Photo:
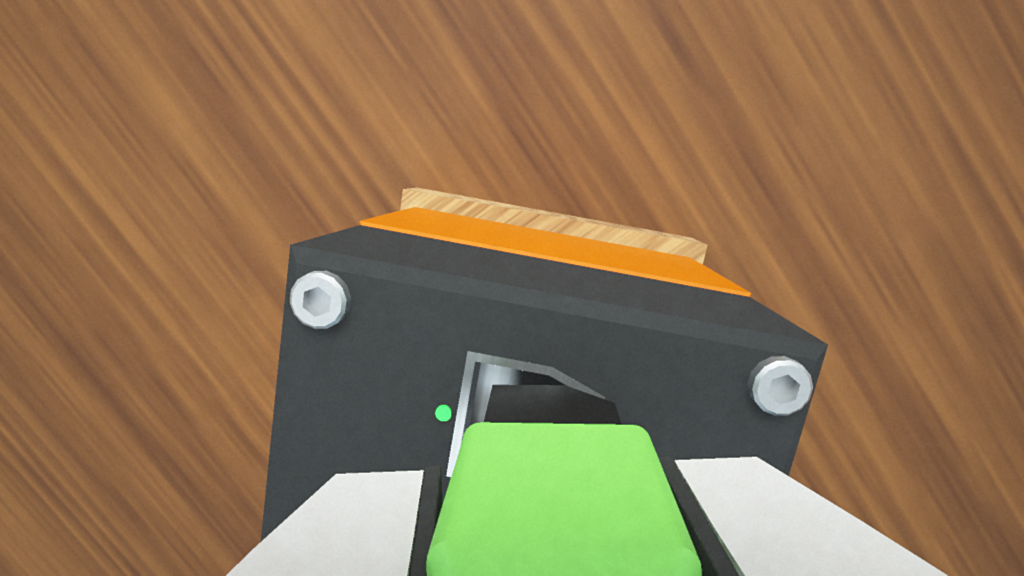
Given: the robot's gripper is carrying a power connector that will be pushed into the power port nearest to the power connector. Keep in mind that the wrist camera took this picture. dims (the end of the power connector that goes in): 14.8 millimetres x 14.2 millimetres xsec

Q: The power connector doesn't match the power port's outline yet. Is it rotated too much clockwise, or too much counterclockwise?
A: It's rotated too much counterclockwise.
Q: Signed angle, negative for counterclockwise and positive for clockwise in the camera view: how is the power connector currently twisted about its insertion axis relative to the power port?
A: -10°
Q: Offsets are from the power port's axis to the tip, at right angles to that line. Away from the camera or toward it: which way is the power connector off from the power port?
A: away
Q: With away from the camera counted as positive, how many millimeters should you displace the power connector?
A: -1 mm
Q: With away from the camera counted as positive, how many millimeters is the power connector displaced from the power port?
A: 1 mm
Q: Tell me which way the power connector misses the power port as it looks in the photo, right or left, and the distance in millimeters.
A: Right, 3 millimeters
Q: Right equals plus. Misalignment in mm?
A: 3 mm
